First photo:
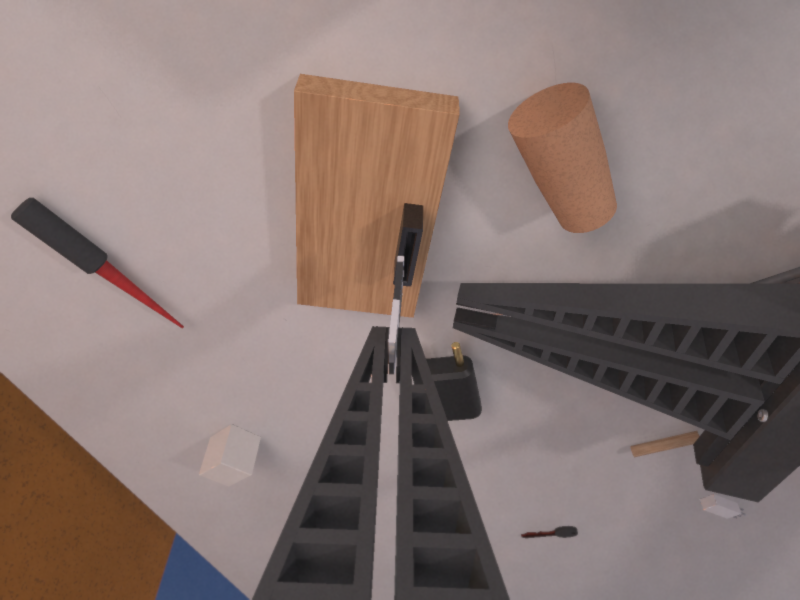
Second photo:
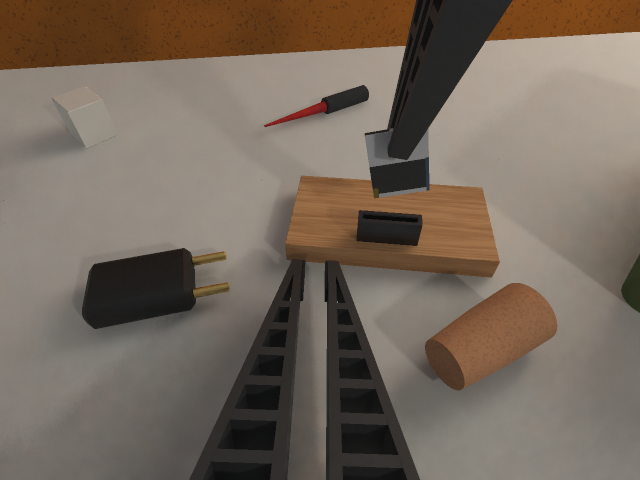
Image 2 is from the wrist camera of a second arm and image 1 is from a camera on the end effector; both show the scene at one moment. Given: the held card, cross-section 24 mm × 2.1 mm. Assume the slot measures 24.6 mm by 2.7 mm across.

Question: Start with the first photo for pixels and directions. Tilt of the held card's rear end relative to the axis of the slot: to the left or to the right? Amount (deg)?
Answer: Left, 2.2°
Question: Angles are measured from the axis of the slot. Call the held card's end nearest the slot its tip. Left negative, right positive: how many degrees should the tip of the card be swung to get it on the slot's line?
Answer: -2.2°
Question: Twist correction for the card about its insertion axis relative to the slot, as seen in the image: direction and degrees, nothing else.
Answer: clockwise 5.5°
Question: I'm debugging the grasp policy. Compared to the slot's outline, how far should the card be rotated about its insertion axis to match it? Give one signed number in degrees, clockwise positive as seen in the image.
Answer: 5.5°
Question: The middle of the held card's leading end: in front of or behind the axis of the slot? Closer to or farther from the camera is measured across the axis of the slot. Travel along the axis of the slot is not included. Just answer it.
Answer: In front
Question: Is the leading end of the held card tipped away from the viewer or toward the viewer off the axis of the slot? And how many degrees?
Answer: Toward, 11.4°
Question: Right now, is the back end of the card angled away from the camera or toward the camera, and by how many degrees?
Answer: Away from the camera, 11.4 degrees
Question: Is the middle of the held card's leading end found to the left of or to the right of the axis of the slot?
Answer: Left
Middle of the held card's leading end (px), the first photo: (400, 276)
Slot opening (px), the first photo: (407, 258)
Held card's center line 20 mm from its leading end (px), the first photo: (395, 326)
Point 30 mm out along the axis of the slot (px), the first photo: (404, 320)
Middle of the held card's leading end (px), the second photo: (401, 193)
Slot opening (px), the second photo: (390, 217)
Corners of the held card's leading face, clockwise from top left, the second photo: (373, 195), (428, 187), (429, 190), (374, 198)
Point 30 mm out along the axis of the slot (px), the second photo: (399, 164)
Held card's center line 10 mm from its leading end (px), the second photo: (399, 175)
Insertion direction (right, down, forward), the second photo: [0.01, 0.67, 0.74]
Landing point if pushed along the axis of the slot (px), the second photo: (397, 214)
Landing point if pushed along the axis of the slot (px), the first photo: (401, 251)
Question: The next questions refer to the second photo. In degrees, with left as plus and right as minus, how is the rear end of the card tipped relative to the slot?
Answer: +11.7°
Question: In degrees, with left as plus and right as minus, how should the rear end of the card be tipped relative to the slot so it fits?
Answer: -11.7°
